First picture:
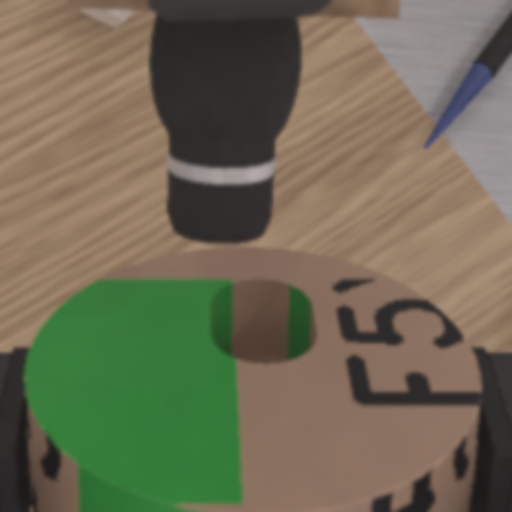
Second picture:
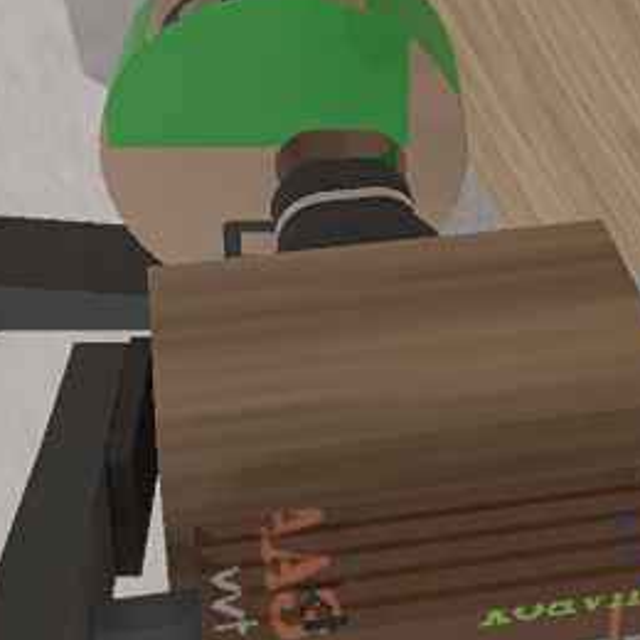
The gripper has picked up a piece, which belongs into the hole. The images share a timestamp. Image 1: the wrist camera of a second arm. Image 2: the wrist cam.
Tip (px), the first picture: (218, 220)
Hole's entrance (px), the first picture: (262, 318)
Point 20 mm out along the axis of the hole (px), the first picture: (265, 151)
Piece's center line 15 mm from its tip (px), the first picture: (223, 81)
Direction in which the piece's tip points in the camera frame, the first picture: [-0.03, 0.98, 0.18]
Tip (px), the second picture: (338, 193)
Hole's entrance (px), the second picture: (341, 167)
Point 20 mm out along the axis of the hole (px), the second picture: (341, 270)
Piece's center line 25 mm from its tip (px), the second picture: (377, 346)
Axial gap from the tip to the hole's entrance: 12.2 mm
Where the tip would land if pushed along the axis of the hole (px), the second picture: (338, 134)
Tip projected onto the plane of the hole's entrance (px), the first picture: (217, 320)

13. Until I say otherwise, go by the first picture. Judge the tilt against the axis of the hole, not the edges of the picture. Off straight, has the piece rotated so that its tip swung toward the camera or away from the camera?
Toward the camera

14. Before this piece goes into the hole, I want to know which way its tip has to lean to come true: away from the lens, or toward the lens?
Away from the lens

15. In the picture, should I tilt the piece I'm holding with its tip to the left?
No

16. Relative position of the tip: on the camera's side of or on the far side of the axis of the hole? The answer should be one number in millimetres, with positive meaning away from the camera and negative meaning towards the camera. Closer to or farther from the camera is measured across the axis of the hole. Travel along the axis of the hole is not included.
-0.5

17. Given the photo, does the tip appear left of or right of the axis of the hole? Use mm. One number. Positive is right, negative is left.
-4.9

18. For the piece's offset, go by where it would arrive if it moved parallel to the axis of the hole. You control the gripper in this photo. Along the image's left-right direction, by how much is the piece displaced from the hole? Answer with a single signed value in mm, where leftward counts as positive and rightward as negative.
+4.9 mm

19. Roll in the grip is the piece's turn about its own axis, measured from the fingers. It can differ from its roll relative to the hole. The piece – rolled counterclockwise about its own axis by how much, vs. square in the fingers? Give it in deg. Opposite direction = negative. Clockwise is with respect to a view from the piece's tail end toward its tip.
0
